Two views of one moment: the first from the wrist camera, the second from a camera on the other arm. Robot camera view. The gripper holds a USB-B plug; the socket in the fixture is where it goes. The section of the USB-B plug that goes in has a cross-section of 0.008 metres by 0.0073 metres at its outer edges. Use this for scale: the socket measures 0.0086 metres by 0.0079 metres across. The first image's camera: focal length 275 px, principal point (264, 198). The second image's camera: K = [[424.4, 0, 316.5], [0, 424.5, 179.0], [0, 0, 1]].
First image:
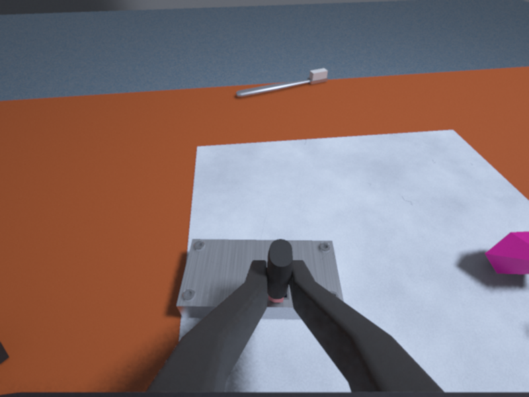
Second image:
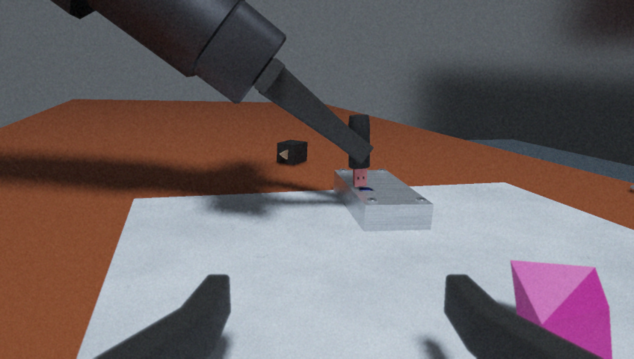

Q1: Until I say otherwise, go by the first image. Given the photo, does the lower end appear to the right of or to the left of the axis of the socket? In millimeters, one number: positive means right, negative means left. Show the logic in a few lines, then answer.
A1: Lower end at (275, 294), socket at (279, 289)
Gap along the axis ≈ 2.2 mm
Pushed straight in, it lands at (275, 296)
Its miss has a component of 3.6 px left
Scale that way ≈ 1.9 px/mm
Offset = 3.6 / 1.9 = 1.9 mm
Answer: -1.9

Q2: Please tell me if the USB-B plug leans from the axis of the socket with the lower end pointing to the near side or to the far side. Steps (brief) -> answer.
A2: If it were straight, the USB-B plug would be seen about 25° from end-on
It's seen about 20° from end-on
Its top leans 25 - 20 = 5° to the near side, so its lower end points to the far side
Answer: Far side

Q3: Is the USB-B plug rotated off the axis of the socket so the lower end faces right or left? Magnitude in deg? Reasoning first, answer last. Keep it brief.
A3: Lower end at (275, 294)
30 mm back along its center line: (278, 269)
If it were straight, that would be at (277, 264)
The difference has a component of 1.8 px right
At about 2.3 px/mm, that's 1.8 / 2.3 = 0.8 mm
Its top leans asin(0.8 / 30) = 2° that way, so its lower end points left
Answer: 2° left

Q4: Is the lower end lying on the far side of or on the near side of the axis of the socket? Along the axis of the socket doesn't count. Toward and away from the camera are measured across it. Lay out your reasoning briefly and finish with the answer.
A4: The first image: lower end at (275, 294), socket at (279, 289)
The second image: lower end at (359, 184), socket at (365, 189)
Let g be the gap along the axis, d the offset away from the first image's camera, and s the offset to the right in the first image
s ≈ -1.9 mm
In the first image it looks -2.6 mm out along the axis: 0.43 g + 0.9 d + 0.01 s = -2.6
In the second image it looks 2.4 mm out along the axis: 0.96 g + 0.06 d - 0.26 s = 2.4
Solving: g = 2.2 mm, d = -3.9 mm
Answer: Near side

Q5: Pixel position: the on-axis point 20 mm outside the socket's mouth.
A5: (281, 270)

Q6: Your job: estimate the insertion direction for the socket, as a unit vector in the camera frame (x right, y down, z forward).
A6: [0.00, 0.69, 0.72]

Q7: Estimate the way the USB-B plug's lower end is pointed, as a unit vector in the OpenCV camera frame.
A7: [-0.02, 0.63, 0.77]

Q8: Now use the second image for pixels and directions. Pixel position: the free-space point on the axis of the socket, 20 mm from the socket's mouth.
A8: (367, 158)

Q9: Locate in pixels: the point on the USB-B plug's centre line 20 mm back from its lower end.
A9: (359, 154)

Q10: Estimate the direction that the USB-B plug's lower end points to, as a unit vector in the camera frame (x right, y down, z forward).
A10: [0.03, 0.96, 0.28]

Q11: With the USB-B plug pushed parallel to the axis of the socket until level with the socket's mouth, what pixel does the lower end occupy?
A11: (359, 188)
